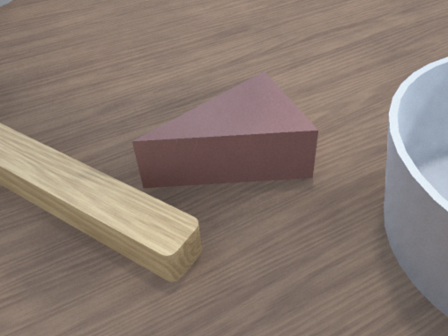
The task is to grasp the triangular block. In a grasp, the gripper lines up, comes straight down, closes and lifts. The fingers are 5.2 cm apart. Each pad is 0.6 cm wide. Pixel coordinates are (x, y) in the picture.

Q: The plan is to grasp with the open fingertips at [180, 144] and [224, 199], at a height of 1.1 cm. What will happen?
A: It's held firmly, and lifts cleanly.
